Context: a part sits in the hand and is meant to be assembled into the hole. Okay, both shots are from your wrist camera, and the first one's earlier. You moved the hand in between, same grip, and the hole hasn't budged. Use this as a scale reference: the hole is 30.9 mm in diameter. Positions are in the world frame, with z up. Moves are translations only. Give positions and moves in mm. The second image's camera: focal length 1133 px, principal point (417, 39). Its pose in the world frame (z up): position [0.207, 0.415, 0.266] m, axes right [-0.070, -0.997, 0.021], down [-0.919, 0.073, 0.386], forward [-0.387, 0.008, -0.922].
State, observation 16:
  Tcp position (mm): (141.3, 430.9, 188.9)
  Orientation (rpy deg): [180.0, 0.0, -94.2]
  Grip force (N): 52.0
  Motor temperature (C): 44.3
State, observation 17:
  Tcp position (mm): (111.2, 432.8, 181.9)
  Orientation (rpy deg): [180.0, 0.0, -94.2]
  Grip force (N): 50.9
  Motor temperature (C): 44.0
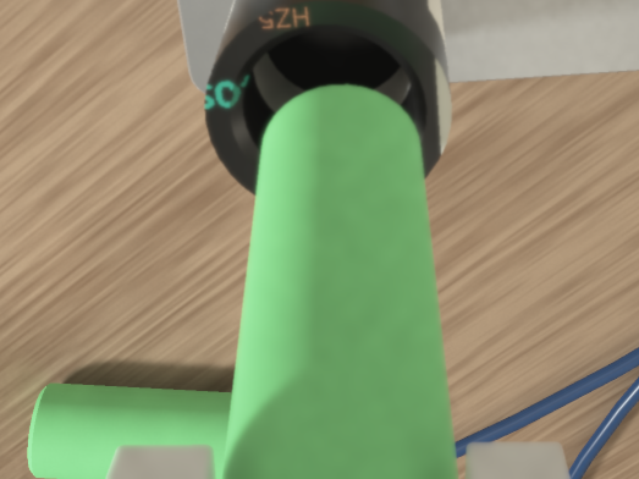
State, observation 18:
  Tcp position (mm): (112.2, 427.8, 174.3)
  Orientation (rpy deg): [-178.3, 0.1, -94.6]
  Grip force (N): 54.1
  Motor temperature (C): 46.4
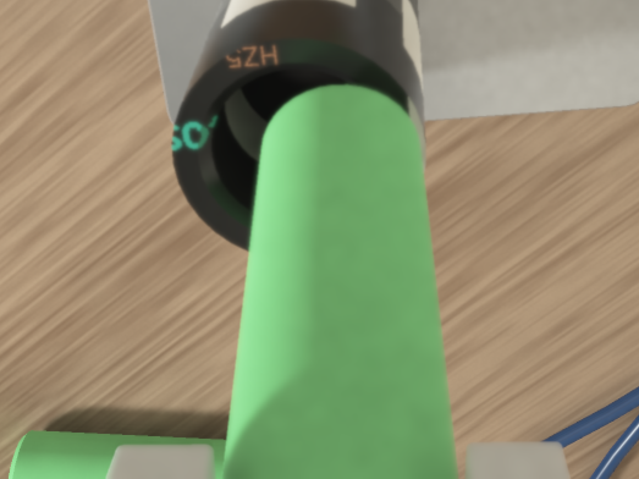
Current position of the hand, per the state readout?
(112.2, 427.8, 174.3)

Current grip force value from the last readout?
54.1 N
